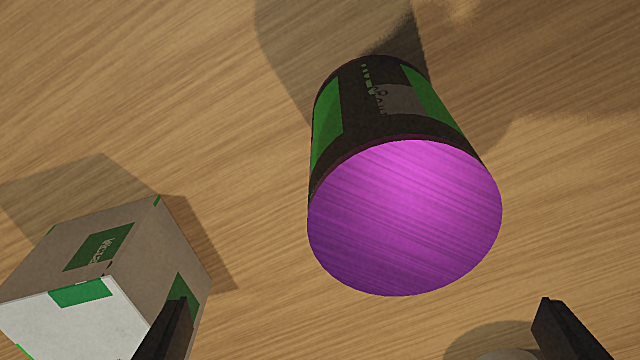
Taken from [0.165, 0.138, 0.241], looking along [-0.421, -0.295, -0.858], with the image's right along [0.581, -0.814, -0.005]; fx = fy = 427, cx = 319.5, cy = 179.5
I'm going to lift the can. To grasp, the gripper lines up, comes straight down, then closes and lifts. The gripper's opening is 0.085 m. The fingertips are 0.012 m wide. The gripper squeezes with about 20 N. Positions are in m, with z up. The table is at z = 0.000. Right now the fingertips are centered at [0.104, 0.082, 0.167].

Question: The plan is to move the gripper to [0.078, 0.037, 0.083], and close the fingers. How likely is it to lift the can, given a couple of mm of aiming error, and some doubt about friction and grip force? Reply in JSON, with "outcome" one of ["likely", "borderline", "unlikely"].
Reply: {"outcome": "unlikely"}

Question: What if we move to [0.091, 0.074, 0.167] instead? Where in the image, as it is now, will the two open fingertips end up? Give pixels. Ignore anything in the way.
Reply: [196, 352] and [516, 352]

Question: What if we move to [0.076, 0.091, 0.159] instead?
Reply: [126, 330] and [423, 331]

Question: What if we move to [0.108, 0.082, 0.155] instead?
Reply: [210, 266] and [528, 267]
